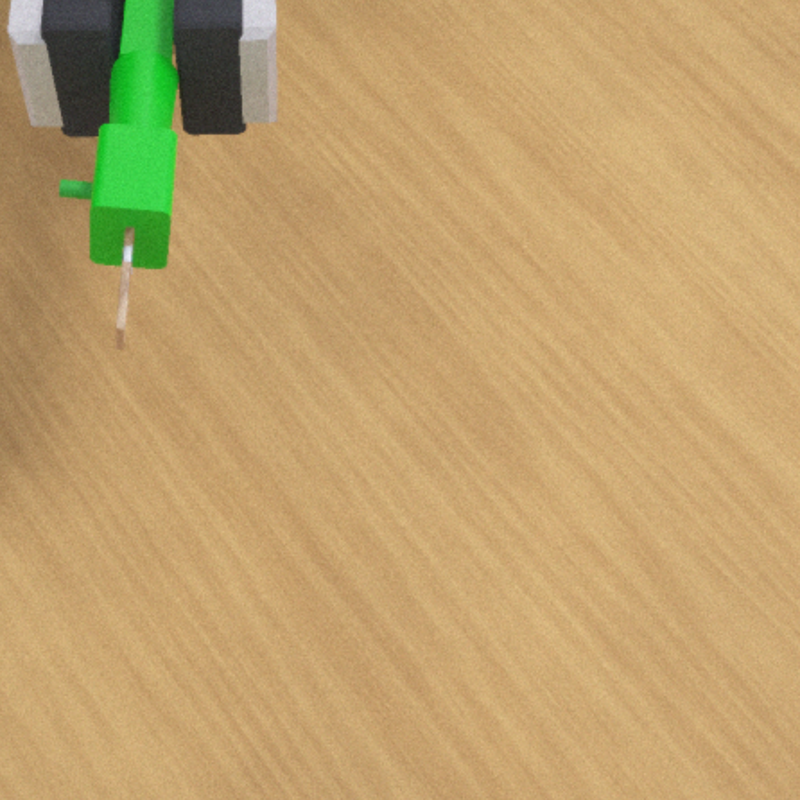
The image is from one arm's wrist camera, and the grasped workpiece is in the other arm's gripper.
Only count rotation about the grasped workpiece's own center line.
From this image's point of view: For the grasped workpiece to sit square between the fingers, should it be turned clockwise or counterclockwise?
counterclockwise
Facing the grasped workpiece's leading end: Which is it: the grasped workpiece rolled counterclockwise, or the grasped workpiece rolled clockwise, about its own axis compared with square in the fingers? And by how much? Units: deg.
7° clockwise
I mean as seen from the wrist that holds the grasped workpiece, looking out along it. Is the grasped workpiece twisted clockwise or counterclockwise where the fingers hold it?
counterclockwise
